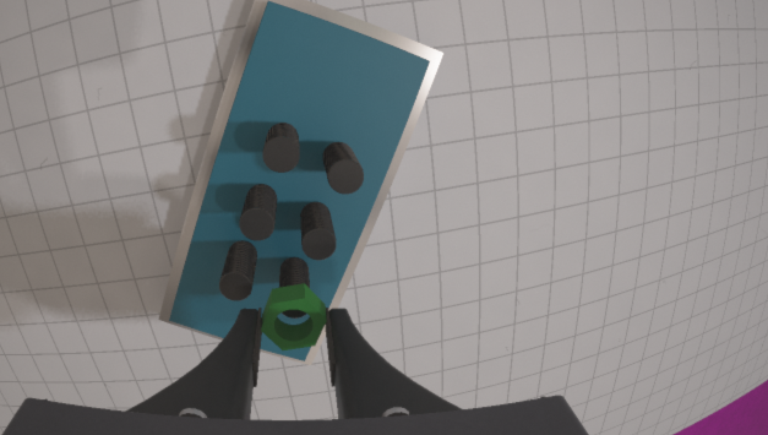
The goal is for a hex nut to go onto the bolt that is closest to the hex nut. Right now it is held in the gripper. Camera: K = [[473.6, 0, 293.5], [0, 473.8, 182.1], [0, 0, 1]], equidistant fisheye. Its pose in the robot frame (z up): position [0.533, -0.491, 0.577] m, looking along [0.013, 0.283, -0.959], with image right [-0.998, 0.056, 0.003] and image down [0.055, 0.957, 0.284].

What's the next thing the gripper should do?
It's lined up and straight, so guide it straight on.
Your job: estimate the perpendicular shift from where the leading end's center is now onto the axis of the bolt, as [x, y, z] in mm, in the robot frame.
[-0.3, 0.0, 0.0]
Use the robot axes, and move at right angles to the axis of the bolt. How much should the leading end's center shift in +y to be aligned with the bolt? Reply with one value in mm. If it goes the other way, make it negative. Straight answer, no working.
0.0
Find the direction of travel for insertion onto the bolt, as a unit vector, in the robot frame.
[0.00, 0.00, -1.00]
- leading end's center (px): [293, 309]
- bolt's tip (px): [294, 305]
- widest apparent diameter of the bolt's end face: 33 px
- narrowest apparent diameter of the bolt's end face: 28 px
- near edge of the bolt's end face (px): [294, 291]
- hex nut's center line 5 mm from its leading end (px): [293, 318]
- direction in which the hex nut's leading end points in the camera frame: [0.00, -0.28, 0.96]
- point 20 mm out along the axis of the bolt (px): [294, 345]
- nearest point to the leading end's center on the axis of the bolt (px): [294, 309]
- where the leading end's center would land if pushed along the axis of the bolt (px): [293, 305]
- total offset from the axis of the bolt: 0.3 mm
